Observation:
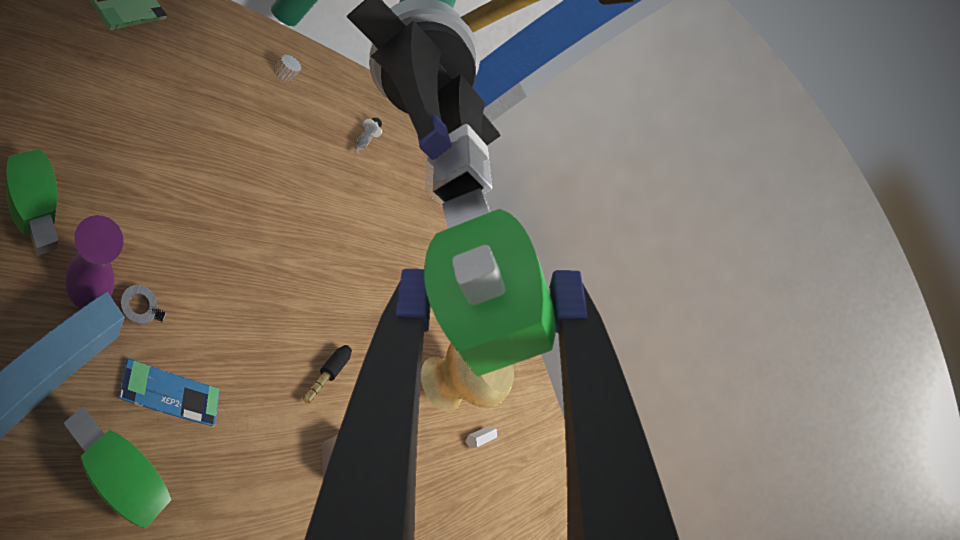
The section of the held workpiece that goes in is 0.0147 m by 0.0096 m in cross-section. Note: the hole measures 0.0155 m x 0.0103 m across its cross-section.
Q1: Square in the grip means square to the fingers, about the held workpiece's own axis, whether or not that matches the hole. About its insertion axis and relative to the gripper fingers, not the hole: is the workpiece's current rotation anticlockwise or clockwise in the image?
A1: anticlockwise
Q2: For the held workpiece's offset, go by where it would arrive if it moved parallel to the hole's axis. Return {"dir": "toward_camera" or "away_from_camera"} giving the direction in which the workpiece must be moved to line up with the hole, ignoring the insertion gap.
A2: {"dir": "toward_camera"}
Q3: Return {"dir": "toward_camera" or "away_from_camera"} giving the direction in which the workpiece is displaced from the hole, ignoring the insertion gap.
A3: {"dir": "away_from_camera"}
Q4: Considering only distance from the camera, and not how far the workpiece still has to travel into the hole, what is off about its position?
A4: It is too far from the camera
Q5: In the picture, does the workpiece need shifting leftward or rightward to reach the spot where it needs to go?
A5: It needs shifting leftward.
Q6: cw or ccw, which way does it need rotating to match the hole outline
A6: ccw
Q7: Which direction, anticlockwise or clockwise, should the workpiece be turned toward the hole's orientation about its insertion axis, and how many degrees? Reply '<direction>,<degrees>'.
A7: anticlockwise,17
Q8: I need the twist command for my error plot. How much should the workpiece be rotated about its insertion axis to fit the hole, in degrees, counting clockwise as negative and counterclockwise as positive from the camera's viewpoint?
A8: 17°
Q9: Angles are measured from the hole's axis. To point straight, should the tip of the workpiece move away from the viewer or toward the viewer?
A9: toward
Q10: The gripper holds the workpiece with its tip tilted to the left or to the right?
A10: The tip is tilted to the left.
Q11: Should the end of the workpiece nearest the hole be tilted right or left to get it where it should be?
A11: right
